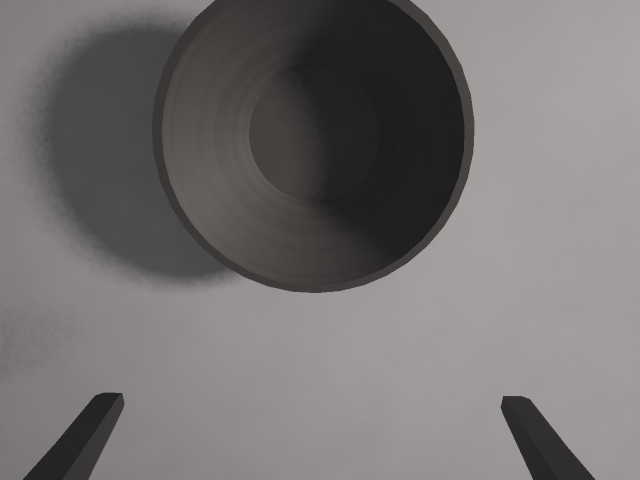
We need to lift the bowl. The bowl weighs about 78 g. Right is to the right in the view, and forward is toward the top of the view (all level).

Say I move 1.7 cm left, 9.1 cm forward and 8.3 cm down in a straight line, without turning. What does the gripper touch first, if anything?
The bowl
